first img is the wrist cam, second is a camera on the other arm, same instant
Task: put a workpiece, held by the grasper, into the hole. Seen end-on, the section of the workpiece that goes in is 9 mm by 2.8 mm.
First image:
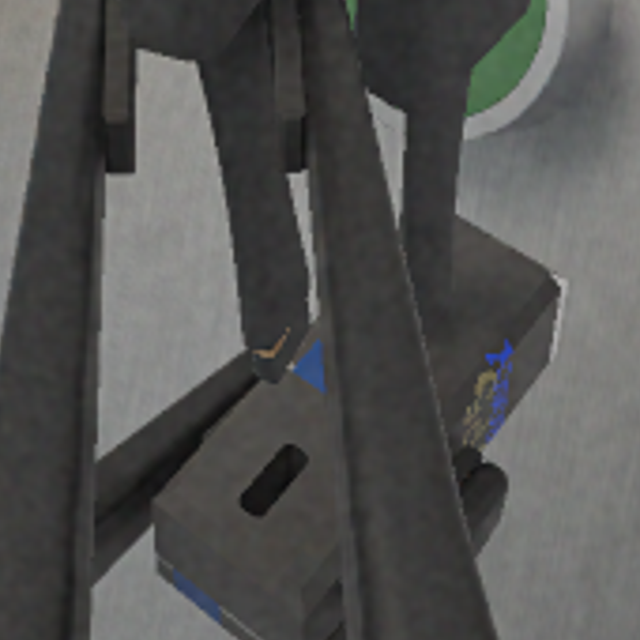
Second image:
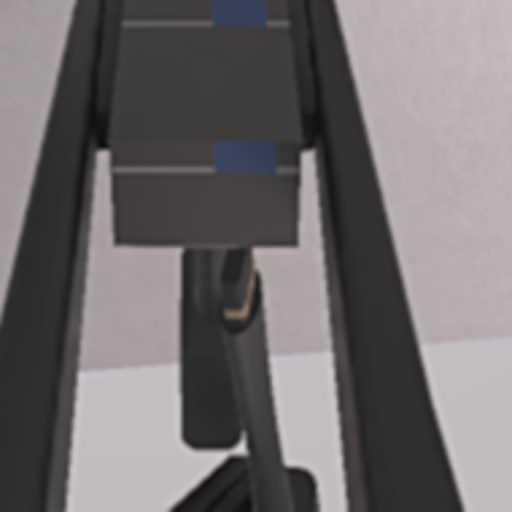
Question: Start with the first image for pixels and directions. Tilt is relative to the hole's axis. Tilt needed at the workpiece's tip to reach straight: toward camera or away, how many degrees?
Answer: Away, 3°

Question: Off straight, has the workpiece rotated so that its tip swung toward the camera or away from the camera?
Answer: Toward the camera

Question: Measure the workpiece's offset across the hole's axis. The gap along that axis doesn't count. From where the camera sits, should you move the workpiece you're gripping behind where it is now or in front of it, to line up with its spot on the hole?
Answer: In front

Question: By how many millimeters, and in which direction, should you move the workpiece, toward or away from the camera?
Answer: 6.0 mm toward the camera

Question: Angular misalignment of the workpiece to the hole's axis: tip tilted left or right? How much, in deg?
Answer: 7° right

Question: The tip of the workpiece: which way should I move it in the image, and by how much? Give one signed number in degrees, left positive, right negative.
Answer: 7°

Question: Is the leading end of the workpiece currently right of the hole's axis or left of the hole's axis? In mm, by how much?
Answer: 0.9 mm right

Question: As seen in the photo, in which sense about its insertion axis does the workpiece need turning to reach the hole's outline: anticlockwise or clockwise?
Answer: clockwise

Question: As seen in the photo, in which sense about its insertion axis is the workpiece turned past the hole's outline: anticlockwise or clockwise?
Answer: anticlockwise
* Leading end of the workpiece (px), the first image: [284, 350]
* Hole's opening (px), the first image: [274, 479]
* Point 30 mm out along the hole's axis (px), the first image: [275, 302]
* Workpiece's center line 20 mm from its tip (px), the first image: [262, 217]
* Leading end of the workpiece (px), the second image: [235, 257]
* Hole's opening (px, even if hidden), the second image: [213, 198]
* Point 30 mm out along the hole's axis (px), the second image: [212, 382]
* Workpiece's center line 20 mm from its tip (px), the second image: [252, 374]
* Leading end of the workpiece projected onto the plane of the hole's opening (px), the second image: [236, 167]
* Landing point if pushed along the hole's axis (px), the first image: [282, 430]
